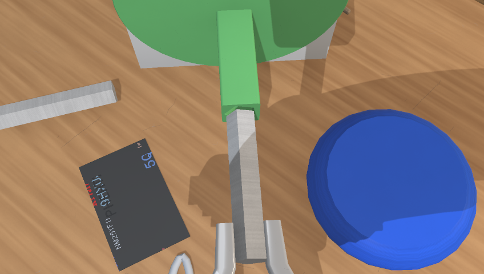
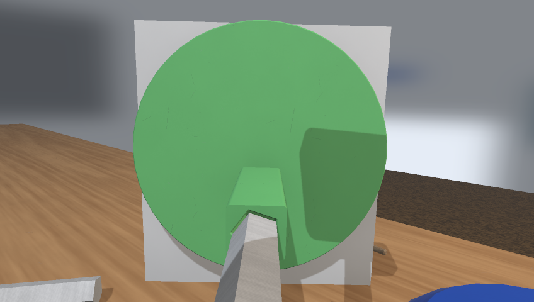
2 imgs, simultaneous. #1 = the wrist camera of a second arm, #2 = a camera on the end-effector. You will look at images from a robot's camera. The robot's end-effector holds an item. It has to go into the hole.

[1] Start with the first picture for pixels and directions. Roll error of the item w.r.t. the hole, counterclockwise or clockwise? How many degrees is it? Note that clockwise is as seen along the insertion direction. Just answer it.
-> 0°
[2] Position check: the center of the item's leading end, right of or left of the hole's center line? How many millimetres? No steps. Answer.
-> Right, 0.2 mm
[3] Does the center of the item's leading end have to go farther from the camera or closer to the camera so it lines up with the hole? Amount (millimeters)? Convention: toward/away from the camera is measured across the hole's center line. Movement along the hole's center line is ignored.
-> 0.0 mm
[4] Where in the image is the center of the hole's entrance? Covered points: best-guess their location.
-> x=240, y=113
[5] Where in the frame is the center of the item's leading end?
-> x=241, y=115
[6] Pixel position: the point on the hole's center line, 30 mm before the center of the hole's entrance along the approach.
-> x=243, y=157
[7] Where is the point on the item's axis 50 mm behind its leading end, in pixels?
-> x=246, y=192
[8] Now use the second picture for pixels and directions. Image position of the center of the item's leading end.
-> x=256, y=235
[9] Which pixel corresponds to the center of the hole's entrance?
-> x=255, y=233
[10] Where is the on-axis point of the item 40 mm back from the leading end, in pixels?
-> x=251, y=296
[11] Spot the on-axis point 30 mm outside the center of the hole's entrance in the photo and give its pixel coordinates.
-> x=252, y=273
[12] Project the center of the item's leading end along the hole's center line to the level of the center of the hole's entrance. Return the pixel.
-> x=256, y=233
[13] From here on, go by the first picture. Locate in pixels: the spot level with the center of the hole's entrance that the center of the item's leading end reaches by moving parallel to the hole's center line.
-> x=241, y=113
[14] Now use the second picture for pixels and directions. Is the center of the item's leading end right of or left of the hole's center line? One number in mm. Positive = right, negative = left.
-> +0.2
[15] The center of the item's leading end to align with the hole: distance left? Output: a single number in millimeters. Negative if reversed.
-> +0.2
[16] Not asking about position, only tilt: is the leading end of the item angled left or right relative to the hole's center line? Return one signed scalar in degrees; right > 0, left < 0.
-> 0
